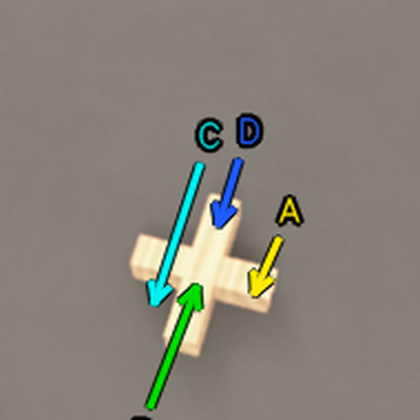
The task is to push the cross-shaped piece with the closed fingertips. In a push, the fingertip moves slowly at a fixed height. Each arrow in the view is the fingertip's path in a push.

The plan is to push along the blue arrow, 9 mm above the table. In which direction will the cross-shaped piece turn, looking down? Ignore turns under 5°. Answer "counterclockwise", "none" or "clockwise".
none
